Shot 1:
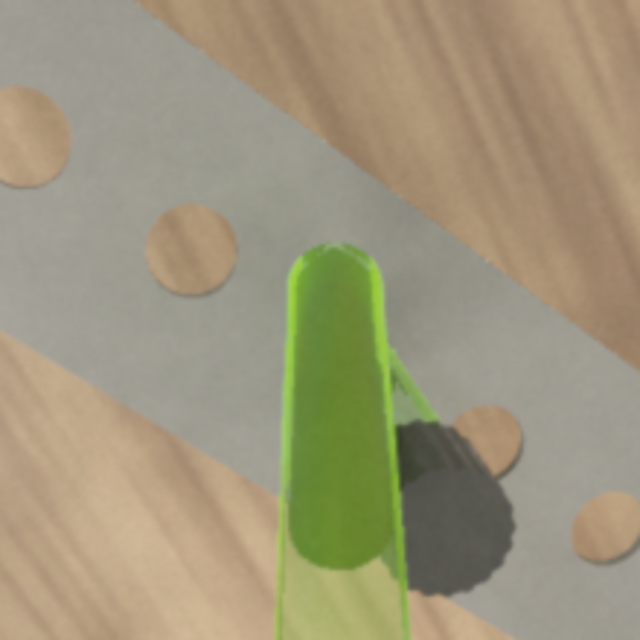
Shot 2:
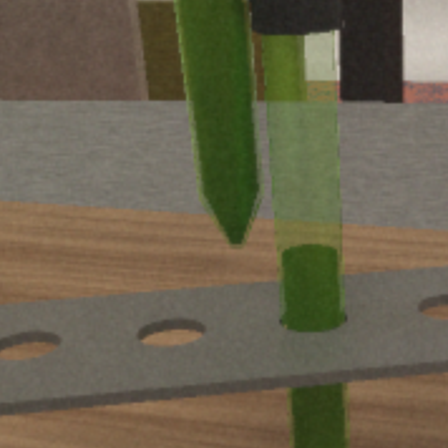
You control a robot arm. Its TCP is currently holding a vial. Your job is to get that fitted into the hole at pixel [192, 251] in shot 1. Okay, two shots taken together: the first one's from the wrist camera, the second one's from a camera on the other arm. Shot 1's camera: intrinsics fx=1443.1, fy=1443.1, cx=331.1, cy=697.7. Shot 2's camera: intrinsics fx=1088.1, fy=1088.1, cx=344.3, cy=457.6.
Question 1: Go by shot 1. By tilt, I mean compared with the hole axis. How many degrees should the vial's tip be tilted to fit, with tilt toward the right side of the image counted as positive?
-8°
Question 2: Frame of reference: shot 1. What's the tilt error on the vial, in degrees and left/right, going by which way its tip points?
8° right
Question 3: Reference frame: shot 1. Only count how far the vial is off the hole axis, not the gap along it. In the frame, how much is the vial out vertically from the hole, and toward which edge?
1.5 mm, toward the top edge
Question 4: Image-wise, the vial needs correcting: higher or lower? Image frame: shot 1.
Lower
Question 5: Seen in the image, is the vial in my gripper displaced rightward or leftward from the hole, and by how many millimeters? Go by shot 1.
Rightward, 15.6 mm
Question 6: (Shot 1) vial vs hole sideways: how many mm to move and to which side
15.6 mm, left
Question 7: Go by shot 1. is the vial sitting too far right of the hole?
yes
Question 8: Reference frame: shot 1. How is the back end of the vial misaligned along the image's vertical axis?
Tilted down
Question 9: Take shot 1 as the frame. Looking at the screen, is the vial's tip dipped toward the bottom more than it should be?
No
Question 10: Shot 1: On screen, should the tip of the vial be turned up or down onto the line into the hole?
down
